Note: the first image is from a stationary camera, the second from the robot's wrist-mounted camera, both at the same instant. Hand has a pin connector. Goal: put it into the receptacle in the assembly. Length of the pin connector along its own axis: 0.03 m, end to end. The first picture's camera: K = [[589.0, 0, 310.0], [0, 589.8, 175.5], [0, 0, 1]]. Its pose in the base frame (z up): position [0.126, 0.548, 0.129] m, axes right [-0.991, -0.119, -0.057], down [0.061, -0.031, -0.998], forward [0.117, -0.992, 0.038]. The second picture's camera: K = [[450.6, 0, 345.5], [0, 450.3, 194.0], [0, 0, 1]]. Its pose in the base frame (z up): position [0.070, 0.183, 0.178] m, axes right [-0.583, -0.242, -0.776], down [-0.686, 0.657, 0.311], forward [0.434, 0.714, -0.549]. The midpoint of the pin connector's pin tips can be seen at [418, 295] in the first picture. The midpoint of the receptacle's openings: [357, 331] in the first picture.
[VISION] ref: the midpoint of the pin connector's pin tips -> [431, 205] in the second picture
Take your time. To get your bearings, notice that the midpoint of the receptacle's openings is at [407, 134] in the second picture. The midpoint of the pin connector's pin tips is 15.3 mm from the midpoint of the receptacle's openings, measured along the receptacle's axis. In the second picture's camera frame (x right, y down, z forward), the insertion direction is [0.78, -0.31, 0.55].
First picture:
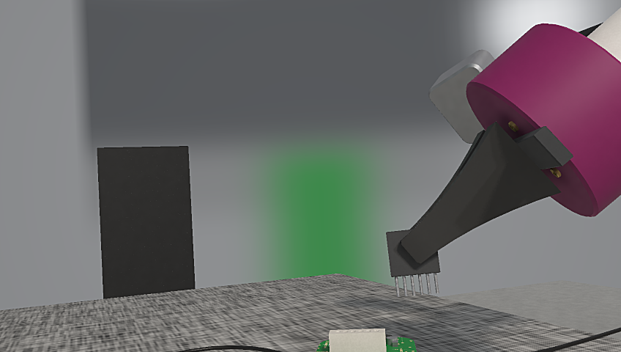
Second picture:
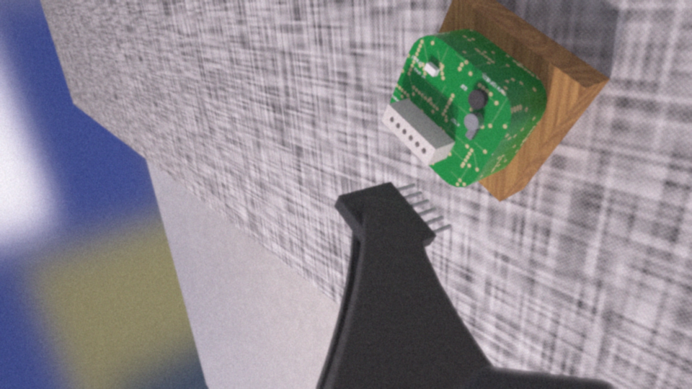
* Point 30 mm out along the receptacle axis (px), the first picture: [353, 265]
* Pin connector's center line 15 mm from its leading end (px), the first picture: [413, 261]
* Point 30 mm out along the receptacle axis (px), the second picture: [340, 157]
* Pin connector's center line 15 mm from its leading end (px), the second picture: [396, 217]
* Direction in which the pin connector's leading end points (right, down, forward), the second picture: [0.78, -0.21, 0.59]
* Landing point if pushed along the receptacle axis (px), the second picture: [463, 189]
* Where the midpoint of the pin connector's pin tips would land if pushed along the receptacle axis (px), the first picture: [420, 329]
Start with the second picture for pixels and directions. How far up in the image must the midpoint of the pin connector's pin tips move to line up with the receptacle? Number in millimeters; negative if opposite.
24.4
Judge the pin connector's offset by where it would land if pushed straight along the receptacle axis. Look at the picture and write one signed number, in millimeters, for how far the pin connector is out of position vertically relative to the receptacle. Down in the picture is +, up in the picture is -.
+24.4 mm
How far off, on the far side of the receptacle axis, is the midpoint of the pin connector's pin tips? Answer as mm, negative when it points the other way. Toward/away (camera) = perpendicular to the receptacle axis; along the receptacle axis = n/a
-14.4
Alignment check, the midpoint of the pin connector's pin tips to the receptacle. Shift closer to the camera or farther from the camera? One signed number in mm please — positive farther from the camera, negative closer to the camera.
14.4
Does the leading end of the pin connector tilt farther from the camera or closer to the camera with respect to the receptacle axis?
Farther
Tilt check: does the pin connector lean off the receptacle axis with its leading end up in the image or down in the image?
Down
